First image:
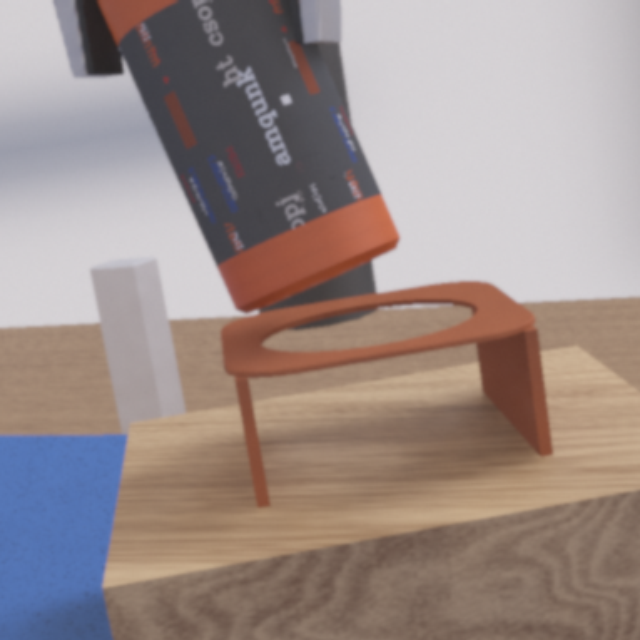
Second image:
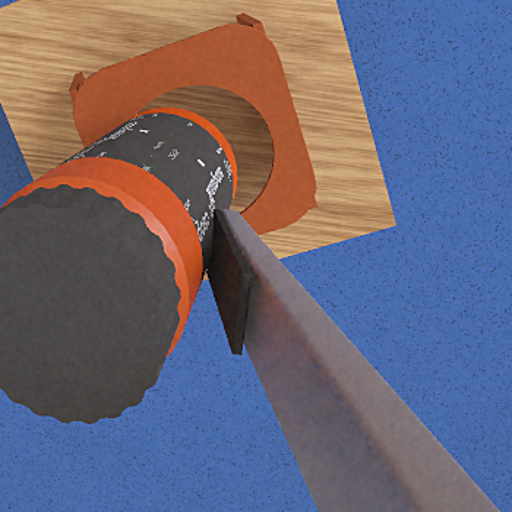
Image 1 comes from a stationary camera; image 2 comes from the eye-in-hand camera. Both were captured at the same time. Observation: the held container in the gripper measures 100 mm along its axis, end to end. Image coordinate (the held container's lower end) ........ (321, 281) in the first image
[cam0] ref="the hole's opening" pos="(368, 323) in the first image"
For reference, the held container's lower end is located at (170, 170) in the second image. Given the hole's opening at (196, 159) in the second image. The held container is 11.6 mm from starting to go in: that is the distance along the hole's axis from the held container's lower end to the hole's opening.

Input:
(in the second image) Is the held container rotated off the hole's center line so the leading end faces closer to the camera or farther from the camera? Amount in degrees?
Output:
10° farther
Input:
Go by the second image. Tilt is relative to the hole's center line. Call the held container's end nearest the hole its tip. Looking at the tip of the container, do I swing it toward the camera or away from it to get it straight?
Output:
Toward
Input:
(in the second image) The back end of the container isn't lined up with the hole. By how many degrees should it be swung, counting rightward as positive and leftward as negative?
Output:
+15°
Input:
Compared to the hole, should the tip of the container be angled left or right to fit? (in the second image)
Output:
Left.
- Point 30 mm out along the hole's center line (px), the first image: (349, 201)
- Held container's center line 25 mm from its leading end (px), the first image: (279, 186)
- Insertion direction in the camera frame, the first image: [0.14, 0.96, 0.25]
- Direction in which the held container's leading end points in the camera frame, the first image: [0.40, 0.91, 0.08]
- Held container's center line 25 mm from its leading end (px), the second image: (152, 192)
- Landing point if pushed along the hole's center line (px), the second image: (167, 158)
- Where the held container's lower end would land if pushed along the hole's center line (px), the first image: (329, 327)
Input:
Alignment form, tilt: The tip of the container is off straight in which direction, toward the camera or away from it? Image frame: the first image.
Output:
The tip is off straight by 10° toward the camera.
